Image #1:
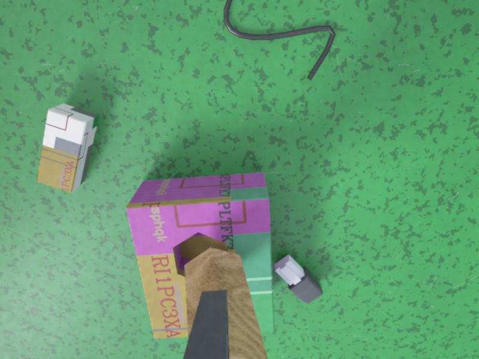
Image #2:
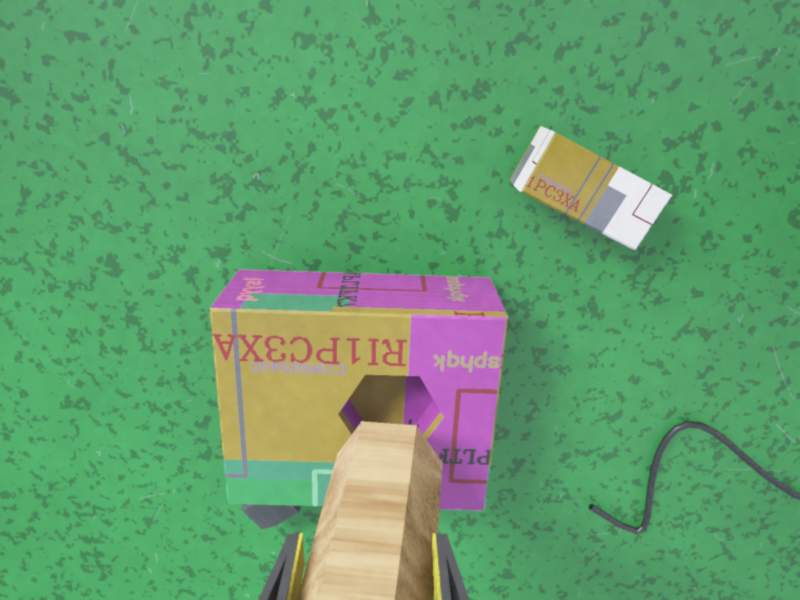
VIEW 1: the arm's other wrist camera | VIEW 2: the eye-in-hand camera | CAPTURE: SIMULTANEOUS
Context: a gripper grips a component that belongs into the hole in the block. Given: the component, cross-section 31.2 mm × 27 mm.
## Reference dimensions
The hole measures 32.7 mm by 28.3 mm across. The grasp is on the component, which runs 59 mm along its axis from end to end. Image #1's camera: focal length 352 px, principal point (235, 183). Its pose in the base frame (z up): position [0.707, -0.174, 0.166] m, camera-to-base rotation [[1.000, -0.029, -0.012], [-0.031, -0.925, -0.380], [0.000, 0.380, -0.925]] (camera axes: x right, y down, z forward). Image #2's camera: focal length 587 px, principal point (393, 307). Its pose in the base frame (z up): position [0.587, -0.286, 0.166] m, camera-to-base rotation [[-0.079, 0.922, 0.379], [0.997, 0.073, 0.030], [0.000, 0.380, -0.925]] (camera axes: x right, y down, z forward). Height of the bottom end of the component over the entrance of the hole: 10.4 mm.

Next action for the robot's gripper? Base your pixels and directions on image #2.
Tilt the component's rear end 7° right and 9° towards the camera, pivoting on its leading end. Move the component 7.1 mm towards the camera. Then slide it straight in.
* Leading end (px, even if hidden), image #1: (214, 270)
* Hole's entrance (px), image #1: (201, 259)
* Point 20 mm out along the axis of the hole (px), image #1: (198, 283)
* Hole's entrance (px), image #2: (390, 415)
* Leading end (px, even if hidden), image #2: (390, 455)
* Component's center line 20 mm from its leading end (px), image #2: (380, 509)
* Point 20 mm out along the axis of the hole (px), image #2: (390, 455)
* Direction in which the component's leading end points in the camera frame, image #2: [0.12, -0.51, 0.85]
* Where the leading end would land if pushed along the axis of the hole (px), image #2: (390, 435)
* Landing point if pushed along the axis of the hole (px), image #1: (215, 258)
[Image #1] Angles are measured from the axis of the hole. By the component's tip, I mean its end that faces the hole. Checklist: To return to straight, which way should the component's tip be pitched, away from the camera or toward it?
The tip should be pitched 5° away from the camera.
